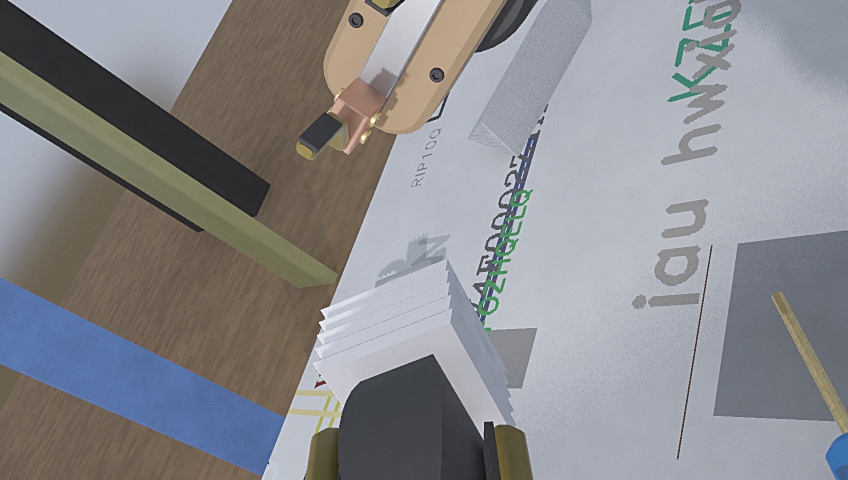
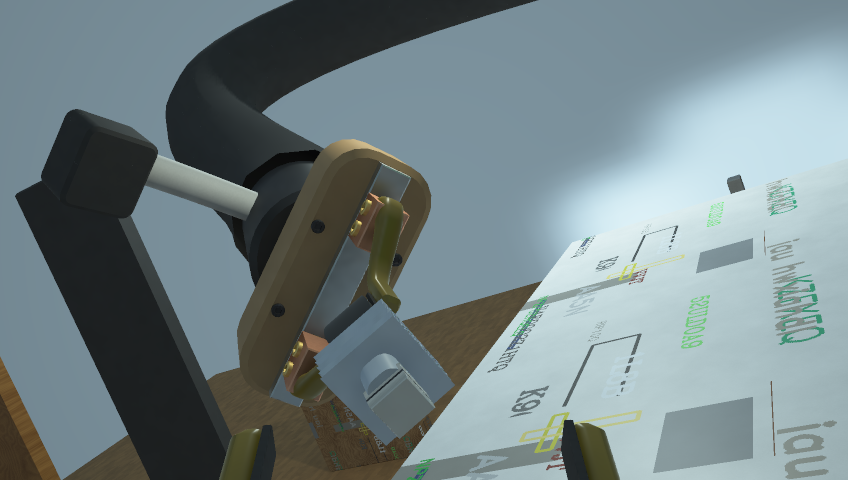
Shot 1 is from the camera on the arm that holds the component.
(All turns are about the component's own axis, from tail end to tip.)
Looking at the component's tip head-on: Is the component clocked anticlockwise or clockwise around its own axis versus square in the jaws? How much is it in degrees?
25 degrees clockwise
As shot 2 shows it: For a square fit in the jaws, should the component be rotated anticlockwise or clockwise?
anticlockwise
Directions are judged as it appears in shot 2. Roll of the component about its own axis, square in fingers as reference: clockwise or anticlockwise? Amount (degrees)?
25 degrees clockwise
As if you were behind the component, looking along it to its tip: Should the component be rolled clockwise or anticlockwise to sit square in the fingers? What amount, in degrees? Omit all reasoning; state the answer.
25 degrees clockwise
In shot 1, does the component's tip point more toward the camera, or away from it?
away
